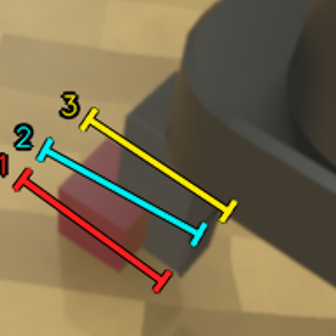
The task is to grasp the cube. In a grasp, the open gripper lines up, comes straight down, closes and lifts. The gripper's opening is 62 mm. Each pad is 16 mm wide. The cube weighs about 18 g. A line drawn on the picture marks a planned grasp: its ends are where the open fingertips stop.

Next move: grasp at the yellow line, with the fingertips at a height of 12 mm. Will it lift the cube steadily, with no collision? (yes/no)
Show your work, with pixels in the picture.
Open fingertips: (88, 119) and (228, 211)
Way in: clear.
Between the pads: nothing. They close 3 mm to the side of it.
Answer: no
